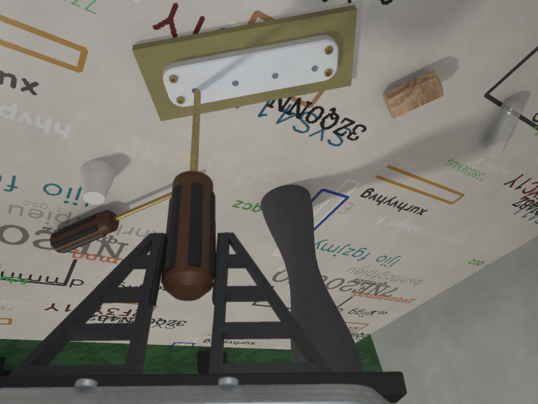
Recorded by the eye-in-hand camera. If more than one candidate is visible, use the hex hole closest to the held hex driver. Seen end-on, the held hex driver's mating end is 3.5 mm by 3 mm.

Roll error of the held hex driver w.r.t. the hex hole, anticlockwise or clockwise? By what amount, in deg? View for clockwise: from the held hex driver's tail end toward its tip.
Unclear from this view: probably between 30° clockwise and 11° anticlockwise. I'd look again from closer, or from another side.
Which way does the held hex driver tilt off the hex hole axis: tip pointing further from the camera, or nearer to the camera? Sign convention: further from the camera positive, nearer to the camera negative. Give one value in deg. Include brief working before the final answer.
If it were straight, the held hex driver would be seen about 35° from end-on
It's seen about 32° from end-on
Its tail end leans 35 - 32 = 3° nearer to the camera, so its tip points further from the camera
So: +3
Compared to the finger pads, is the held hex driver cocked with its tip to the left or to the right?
Left
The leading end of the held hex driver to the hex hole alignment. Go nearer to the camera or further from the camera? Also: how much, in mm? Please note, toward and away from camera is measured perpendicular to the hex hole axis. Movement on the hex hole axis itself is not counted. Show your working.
Tip at [197, 92], hex hole at [195, 90]
Gap along the axis ≈ 1.5 mm
Pushed straight in, it lands at [197, 90]
Its miss has a component of 0.3 px nearer to the camera
Scale that way ≈ 1.64 px/mm
Offset = 0.3 / 1.64 = 0.2 mm
So: Further, 0.2 mm
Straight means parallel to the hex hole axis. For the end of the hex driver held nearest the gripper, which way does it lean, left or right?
left
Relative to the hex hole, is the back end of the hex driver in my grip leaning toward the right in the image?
No
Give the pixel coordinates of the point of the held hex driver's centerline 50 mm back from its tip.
[194, 154]
